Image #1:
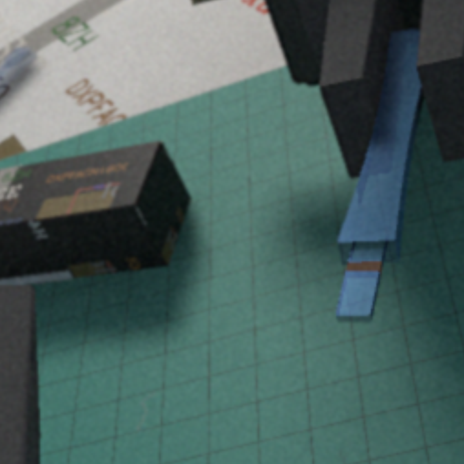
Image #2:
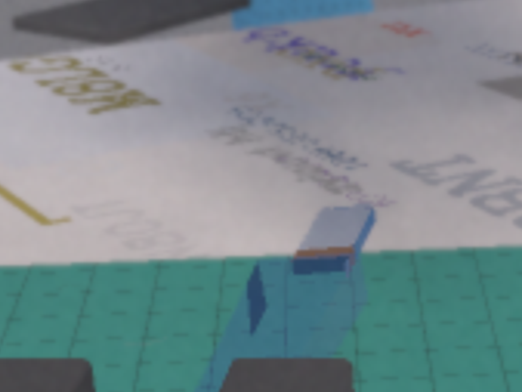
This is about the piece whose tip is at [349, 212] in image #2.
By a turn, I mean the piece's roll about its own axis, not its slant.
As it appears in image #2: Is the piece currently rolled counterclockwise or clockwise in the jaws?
Counterclockwise

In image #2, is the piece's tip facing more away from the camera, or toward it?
Away
